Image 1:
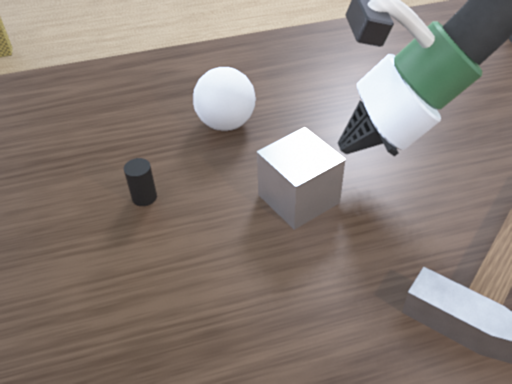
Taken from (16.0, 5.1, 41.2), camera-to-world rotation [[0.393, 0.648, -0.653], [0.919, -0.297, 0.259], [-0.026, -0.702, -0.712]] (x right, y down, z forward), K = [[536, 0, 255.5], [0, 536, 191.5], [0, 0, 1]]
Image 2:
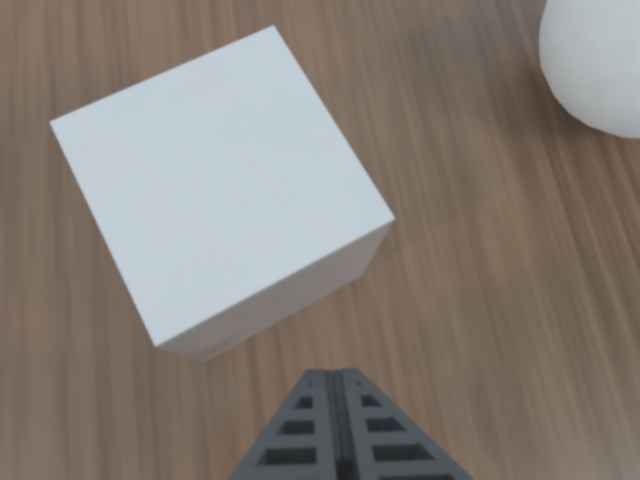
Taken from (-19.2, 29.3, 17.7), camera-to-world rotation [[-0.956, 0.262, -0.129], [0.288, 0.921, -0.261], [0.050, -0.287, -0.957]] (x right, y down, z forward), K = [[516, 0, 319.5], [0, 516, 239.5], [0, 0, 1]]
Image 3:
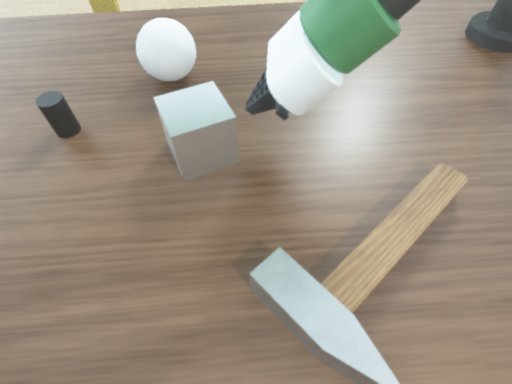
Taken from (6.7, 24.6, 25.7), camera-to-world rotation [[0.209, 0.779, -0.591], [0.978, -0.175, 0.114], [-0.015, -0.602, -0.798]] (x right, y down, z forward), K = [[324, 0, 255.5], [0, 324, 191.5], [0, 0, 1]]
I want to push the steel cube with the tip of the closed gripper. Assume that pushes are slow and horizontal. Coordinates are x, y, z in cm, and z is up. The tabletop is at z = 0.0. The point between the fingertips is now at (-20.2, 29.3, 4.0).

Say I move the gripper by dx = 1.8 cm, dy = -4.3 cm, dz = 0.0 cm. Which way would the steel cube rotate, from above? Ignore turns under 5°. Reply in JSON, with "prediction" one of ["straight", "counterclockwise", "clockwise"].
{"prediction": "clockwise"}

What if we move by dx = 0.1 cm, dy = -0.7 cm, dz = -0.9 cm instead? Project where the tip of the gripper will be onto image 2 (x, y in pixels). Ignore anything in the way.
(318, 360)

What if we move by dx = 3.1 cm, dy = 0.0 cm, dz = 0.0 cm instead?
(214, 420)
